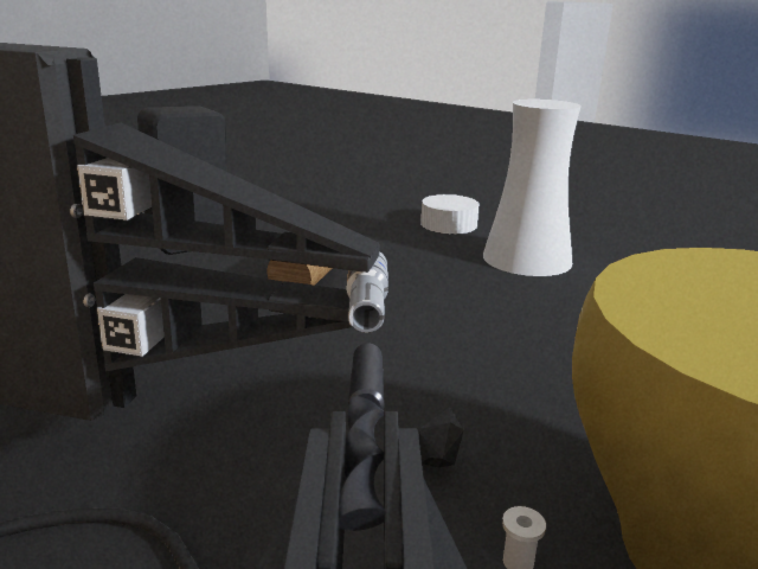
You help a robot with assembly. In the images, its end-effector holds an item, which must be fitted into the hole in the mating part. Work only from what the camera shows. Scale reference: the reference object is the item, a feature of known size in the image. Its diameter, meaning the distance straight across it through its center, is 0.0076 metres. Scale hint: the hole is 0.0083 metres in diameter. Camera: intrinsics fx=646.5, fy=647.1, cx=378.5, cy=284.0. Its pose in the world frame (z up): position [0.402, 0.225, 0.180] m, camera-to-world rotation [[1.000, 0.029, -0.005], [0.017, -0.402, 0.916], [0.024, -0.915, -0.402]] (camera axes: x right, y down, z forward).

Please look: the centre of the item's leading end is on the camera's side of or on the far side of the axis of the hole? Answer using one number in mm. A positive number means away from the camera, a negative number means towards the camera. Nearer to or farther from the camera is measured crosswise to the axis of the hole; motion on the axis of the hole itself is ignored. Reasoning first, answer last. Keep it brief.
Leading end at (367, 356), hole at (366, 317)
Gap along the axis ≈ 27.2 mm
Pushed straight in, it lands at (369, 311)
Its miss has a component of 6.0 px towards the camera
Scale that way ≈ 2.98 px/mm
Offset = 6.0 / 2.98 = 2.0 mm
Answer: -2.0
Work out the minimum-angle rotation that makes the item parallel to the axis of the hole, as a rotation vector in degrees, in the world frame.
[12, 0, 0]
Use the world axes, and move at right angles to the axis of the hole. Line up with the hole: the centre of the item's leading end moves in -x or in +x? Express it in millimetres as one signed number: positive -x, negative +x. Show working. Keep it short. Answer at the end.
Move right ≈ -0.8 mm, along [1.00, 0.02, -0.01]
Move away from the camera ≈ 2.0 mm, along [-0.01, -0.01, -1.00]
x: -0.8 × 1.0 + 2.0 × -0.01 = -0.8 mm
Answer: +0.8
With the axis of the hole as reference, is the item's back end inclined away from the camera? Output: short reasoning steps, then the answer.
If it were straight, the item would be seen about 30° from end-on
It's seen about 18° from end-on
Its back end leans 30 - 18 = 12° towards the camera, so its leading end points away from the camera
Answer: no
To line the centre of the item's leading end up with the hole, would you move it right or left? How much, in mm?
0.8 mm left
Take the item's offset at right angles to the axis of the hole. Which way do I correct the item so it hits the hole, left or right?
left
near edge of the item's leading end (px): (368, 345)
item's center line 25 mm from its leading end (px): (366, 390)
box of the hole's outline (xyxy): [352, 305, 379, 329]
